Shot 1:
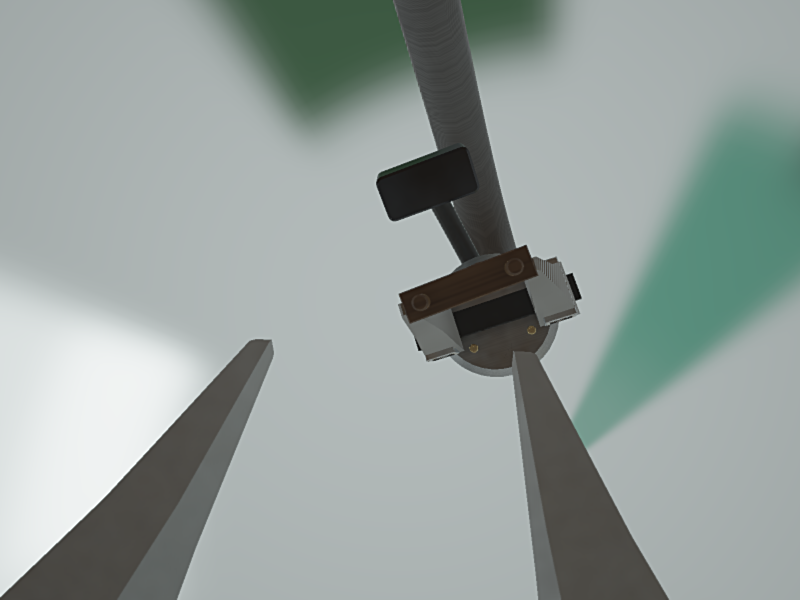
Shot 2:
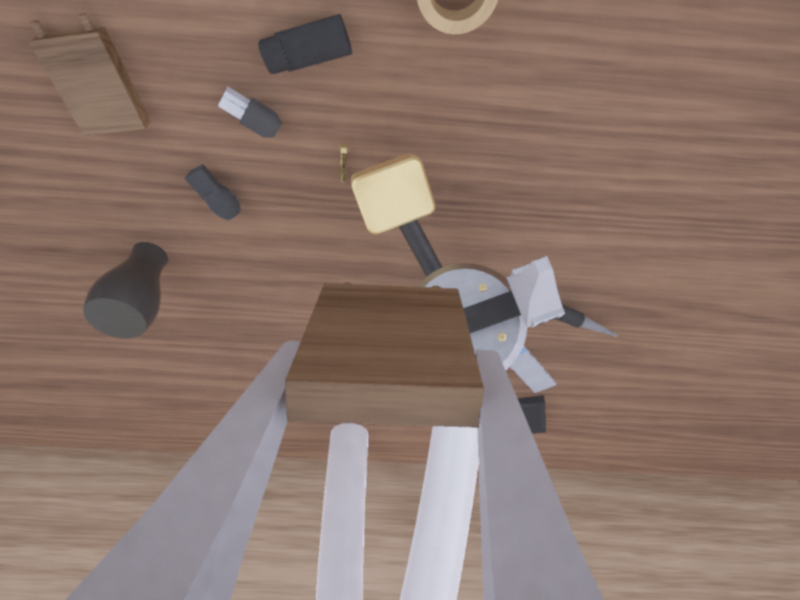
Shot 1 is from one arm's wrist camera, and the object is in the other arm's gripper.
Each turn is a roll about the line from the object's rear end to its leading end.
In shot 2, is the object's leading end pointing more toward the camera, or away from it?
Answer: Away
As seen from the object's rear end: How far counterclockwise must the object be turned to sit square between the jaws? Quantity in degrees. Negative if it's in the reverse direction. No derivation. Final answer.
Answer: 2
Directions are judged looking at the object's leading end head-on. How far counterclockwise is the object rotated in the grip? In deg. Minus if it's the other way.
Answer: 2
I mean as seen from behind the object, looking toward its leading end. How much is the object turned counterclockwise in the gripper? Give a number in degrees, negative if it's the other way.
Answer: -2
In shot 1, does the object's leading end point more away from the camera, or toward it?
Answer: Toward
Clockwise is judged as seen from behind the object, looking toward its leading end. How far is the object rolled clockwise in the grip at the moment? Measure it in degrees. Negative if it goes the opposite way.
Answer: 2
